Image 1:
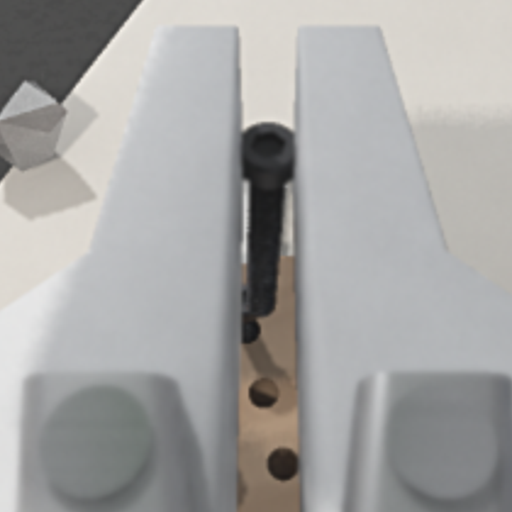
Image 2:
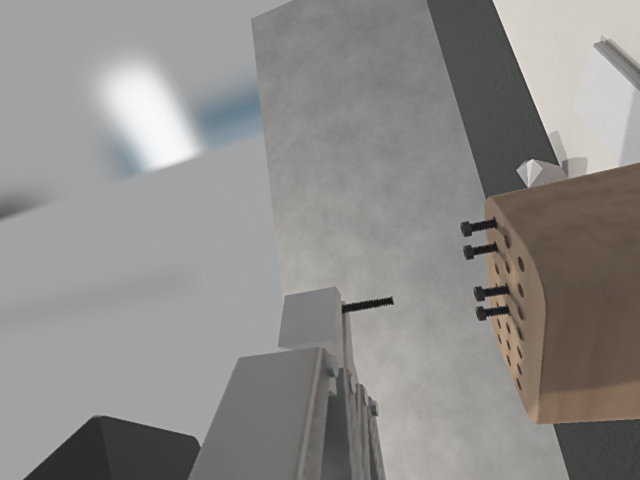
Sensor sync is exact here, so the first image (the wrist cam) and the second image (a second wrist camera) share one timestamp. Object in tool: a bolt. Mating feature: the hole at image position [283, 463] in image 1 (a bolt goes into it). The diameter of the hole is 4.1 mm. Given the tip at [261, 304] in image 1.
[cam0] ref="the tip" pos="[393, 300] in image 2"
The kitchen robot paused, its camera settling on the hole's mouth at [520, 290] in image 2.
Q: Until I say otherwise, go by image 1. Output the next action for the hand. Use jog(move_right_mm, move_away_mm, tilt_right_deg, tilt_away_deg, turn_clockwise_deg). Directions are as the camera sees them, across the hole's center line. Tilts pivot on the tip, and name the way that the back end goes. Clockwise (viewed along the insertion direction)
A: jog(2.6, -4.4, -2, 2, 0)
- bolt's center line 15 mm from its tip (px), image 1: [265, 222]
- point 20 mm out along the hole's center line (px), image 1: [285, 403]
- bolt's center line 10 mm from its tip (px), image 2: [361, 305]
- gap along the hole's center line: 33.5 mm
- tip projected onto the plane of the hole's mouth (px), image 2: [513, 280]
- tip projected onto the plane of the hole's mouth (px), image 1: [262, 428]
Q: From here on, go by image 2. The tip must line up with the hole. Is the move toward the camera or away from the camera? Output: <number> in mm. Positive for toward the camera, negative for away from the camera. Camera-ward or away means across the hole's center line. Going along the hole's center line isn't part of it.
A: 4.3
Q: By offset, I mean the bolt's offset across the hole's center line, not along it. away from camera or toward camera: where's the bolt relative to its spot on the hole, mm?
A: away from camera, 4.3 mm
